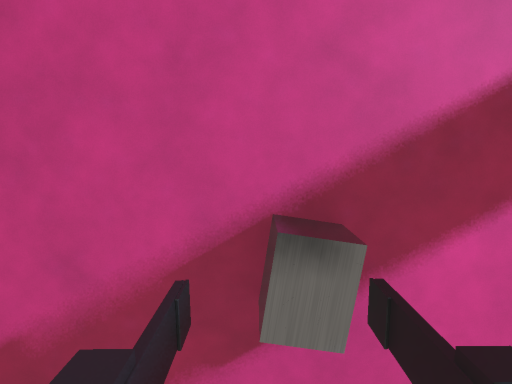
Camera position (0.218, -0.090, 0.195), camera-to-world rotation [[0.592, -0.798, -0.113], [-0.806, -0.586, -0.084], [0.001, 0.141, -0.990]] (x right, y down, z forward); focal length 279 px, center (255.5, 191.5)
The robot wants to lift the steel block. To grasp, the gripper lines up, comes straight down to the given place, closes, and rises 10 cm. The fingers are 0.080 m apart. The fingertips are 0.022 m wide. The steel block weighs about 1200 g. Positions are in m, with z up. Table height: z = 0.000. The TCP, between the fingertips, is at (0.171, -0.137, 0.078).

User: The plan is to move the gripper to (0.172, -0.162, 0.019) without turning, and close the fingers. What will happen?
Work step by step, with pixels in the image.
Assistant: Open fingertips: (241, 274) and (361, 273)
Their height above the table: 0.019 m
Way in: clear.
The fingers overlap it by 0.027 m from their tips.
Width at the pads: 0.053 m
Once gripped, the pads press on it about 10° from head-on.
Weight: about 1200 g
Center of mass: (305, 277), 0.001 m horizontally from the middle of where it's gripped
The pads can hold that.
Answer: It's held firmly, and lifts cleanly.
